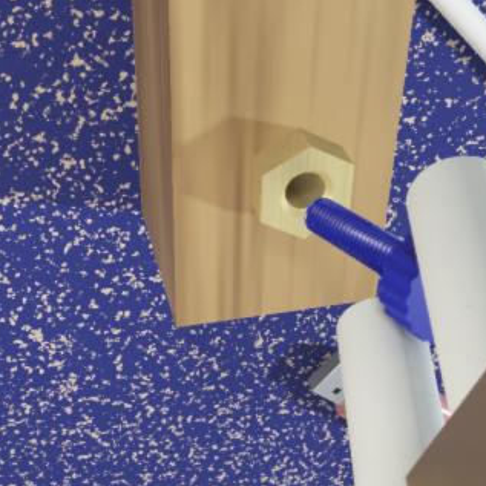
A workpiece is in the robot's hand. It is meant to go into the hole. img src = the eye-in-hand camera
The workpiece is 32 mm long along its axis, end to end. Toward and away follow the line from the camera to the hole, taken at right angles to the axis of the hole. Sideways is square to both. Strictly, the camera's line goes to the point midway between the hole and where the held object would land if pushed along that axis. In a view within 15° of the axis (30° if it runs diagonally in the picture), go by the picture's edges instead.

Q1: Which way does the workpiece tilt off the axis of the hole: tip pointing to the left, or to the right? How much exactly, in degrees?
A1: 18 degrees left

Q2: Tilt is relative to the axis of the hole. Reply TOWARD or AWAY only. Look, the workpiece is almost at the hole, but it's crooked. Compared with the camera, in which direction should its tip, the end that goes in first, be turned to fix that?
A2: TOWARD

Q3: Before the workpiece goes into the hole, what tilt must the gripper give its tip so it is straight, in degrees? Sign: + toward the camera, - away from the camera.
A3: +4°

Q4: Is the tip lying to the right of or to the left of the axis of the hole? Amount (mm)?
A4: 0 mm
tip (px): [319, 214]
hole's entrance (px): [307, 194]
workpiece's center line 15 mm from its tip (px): [375, 248]
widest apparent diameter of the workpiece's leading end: 37 px
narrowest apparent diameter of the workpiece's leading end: 29 px
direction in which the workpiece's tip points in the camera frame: [-0.44, -0.35, 0.83]
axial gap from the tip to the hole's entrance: 6 mm
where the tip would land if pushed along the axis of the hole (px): [307, 193]
